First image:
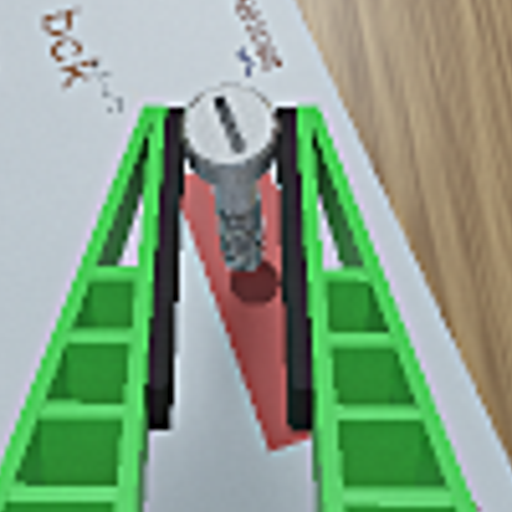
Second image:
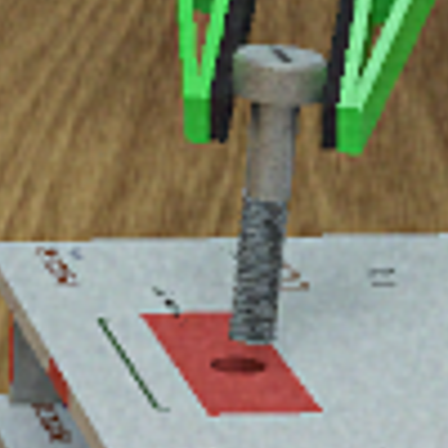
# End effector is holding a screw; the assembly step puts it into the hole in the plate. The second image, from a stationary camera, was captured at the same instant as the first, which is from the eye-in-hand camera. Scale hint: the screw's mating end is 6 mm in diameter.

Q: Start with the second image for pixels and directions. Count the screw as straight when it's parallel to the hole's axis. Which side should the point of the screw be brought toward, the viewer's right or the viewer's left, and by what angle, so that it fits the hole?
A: The viewer's right, 3°
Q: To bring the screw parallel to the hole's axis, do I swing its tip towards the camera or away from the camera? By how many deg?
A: 1 degree away
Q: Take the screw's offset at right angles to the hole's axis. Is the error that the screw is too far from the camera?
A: No
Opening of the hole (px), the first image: (255, 281)
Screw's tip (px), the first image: (243, 253)
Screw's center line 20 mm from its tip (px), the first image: (235, 186)
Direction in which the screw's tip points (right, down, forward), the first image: [0.07, 0.60, 0.80]
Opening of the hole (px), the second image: (238, 365)
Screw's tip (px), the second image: (251, 338)
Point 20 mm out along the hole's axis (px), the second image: (245, 208)
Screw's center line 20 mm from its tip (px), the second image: (268, 179)
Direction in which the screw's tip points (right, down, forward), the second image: [-0.10, 0.98, 0.18]
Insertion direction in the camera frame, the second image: [-0.04, 0.98, 0.20]
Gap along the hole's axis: 4.2 mm
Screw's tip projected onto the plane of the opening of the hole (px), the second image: (249, 371)
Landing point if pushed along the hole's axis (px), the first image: (243, 266)
